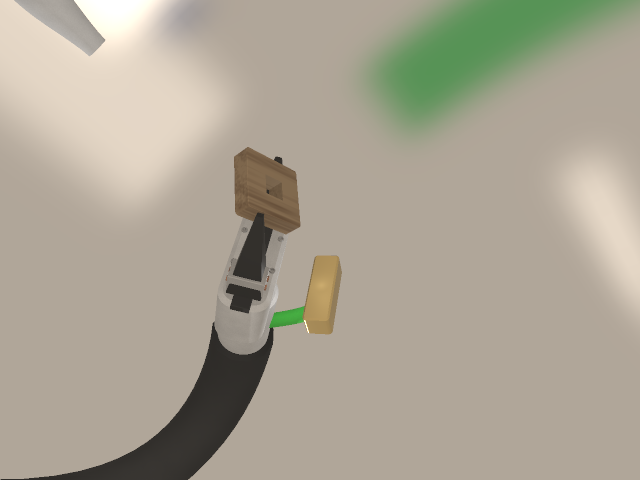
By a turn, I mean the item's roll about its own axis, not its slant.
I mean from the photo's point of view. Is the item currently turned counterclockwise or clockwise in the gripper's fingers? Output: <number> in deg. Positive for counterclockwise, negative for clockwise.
20
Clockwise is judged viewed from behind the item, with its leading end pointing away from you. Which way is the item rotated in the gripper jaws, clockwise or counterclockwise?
clockwise
